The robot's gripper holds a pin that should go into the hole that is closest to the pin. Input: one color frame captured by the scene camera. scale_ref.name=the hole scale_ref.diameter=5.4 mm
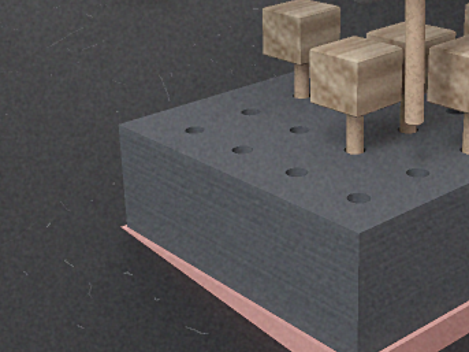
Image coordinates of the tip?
x=414, y=122
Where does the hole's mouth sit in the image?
x=417, y=172
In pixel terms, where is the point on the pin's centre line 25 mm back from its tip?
x=415, y=16
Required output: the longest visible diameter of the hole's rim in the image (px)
24 px
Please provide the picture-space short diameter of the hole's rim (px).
9 px
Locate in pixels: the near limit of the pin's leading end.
x=414, y=125
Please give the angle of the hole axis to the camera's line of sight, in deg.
67 degrees
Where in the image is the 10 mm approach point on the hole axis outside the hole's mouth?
x=419, y=132
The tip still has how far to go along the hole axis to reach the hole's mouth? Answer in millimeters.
12 mm
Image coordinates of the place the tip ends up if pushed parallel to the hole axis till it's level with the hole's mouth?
x=412, y=173
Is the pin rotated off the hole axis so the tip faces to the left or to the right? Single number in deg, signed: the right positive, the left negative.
+1
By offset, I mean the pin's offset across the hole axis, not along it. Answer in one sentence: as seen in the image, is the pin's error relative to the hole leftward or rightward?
Its error is leftward.
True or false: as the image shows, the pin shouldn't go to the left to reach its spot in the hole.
True
